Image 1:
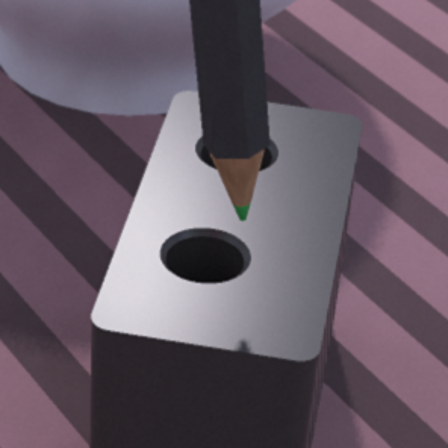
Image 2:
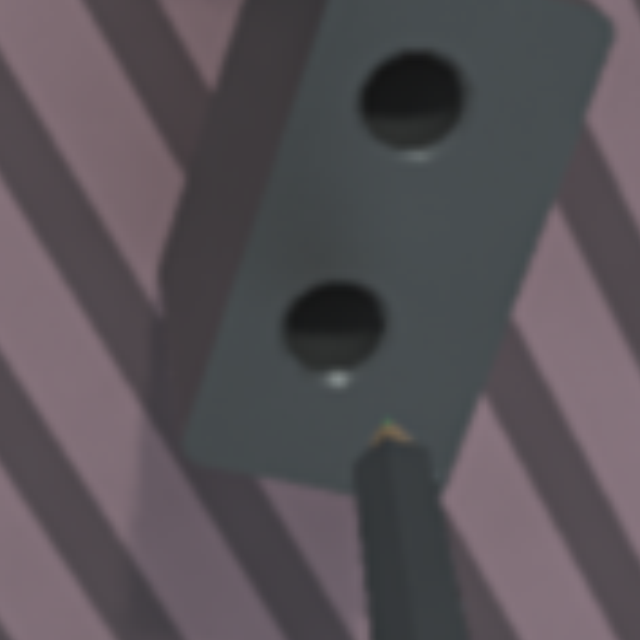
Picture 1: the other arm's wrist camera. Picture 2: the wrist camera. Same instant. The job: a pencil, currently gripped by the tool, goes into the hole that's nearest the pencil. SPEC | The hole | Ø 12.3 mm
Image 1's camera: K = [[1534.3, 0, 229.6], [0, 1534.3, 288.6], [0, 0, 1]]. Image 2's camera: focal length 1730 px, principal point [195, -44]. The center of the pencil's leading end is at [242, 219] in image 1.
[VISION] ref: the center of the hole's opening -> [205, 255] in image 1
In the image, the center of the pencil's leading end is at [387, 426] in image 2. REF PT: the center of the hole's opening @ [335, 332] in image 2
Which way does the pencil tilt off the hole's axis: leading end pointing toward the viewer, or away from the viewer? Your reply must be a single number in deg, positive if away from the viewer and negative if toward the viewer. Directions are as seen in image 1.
-5

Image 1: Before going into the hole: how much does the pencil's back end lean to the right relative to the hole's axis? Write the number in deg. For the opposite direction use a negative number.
-9

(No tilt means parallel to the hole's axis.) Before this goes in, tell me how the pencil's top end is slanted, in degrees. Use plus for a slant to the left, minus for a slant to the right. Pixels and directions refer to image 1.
+9°

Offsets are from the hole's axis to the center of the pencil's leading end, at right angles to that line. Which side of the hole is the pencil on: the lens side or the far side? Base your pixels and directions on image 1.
the lens side

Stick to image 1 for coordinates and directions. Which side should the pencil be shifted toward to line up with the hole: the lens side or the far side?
the far side

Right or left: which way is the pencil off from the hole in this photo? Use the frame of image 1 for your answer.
It's off to the right.

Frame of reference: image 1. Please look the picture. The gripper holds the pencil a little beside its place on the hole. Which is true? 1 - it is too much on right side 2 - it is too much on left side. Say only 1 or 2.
1

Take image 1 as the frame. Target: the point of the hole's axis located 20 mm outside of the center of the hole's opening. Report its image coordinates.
[213, 148]

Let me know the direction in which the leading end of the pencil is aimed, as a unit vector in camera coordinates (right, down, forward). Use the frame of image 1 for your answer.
[0.08, 0.83, 0.55]

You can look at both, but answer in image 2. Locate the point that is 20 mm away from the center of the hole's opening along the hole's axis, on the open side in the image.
[366, 419]

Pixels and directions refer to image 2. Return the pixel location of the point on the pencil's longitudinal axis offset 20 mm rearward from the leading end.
[400, 508]

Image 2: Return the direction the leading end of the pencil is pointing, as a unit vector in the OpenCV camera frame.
[0.04, -0.16, 0.99]

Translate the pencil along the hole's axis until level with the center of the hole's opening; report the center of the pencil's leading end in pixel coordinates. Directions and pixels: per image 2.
[369, 376]

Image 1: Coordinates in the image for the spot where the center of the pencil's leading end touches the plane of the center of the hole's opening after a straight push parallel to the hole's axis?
[237, 279]
